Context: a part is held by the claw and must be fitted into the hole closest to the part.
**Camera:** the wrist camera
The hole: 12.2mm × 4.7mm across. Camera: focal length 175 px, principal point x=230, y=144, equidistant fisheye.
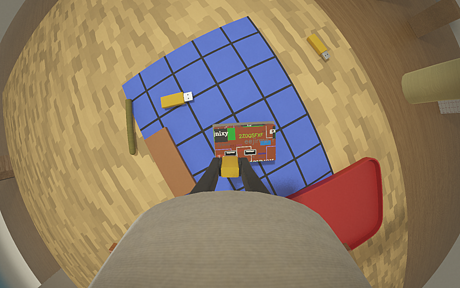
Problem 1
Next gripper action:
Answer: Turn the part 4 deg anticlockwise, as seen from its back end. Move the part 1 mm to the right and 2 mm nearer to the camera. Then slide it straight in.

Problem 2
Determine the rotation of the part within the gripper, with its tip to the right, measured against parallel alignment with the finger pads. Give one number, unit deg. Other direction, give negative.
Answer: 0
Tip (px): x=230, y=157
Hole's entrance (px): x=230, y=153
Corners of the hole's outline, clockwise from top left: x=225, y=151, x=235, y=151, x=236, y=155, x=225, y=155
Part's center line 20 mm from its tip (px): x=230, y=163
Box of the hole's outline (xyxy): [225, 151, 236, 155]
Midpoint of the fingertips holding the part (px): x=230, y=163
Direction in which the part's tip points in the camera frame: [0.00, -0.22, 0.97]

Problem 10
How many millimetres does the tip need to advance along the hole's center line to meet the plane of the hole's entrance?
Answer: Unclear from this far: probably 0 to 21 mm. A closer look would settle it.
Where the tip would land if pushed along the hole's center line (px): x=230, y=155
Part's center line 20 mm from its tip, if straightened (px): x=230, y=163
